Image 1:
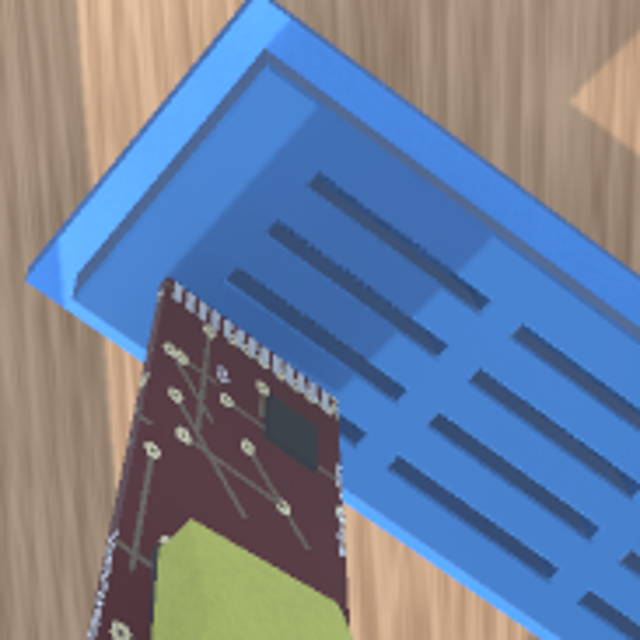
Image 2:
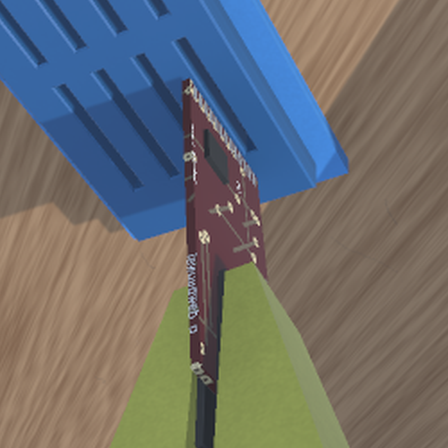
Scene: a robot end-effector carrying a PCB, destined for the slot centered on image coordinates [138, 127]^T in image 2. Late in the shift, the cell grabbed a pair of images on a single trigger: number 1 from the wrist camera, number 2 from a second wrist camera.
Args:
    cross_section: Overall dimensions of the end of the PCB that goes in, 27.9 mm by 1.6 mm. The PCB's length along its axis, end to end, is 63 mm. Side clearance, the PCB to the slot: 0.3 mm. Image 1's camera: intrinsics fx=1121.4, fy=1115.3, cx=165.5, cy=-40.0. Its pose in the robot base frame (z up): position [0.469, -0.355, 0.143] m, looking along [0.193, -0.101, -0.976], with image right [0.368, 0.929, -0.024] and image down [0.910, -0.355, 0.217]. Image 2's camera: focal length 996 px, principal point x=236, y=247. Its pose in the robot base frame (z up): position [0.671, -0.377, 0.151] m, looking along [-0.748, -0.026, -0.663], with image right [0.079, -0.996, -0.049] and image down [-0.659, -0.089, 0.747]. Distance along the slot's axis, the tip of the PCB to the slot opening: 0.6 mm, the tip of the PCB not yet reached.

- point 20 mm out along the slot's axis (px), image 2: x=125, y=203
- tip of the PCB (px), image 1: x=249, y=341
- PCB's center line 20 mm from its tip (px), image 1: x=242, y=448
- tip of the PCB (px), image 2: x=221, y=131
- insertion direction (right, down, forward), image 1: [0.02, -0.22, 0.98]
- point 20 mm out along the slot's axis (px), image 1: x=384, y=381
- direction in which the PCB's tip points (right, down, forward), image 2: [-0.06, -0.73, 0.68]

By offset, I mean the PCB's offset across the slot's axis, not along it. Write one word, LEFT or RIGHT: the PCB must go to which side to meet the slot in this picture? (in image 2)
LEFT

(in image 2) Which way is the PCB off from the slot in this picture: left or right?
right
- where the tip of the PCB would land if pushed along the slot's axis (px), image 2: x=221, y=129
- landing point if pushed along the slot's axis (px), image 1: x=249, y=338
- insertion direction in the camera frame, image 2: [0.05, -0.75, 0.66]

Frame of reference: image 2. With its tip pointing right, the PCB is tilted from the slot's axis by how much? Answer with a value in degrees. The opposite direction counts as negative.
-6

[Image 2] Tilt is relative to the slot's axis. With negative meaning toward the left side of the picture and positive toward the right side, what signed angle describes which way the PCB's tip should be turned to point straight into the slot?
+6°

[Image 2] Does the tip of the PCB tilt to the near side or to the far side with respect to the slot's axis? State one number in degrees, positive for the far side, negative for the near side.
+2

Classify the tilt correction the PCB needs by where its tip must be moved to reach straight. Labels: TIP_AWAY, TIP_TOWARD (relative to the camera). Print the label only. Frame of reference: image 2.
TIP_TOWARD
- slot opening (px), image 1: x=358, y=291

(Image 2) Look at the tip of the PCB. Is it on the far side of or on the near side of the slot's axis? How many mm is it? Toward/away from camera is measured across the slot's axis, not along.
2.3 mm to the near side

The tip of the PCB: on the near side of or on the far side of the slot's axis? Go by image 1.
far side
